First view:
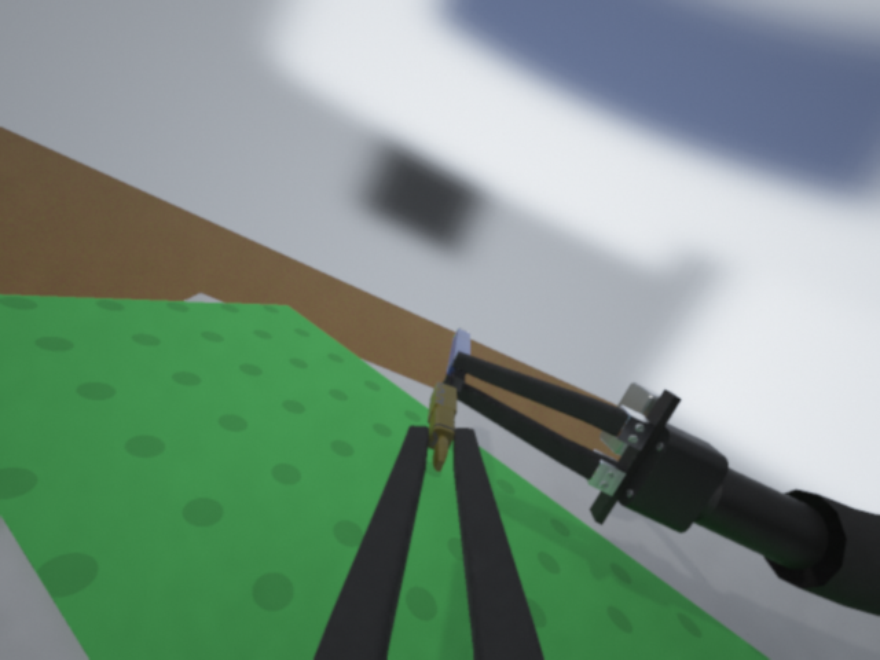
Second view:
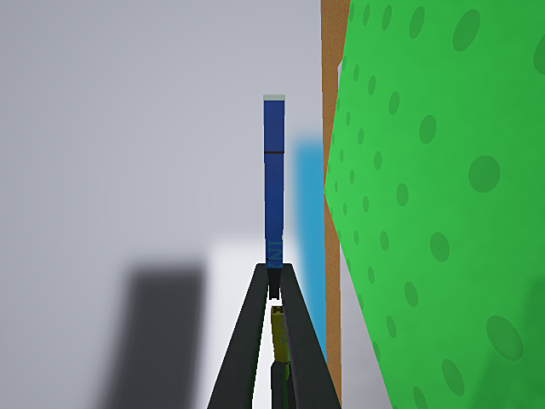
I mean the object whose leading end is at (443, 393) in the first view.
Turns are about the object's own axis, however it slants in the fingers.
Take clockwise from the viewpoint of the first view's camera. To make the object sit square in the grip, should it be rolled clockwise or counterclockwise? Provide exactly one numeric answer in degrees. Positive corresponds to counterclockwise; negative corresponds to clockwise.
19
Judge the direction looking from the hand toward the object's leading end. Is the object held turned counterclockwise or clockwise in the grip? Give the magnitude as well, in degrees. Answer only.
Clockwise, 19 deg
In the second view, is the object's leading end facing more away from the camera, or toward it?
Toward
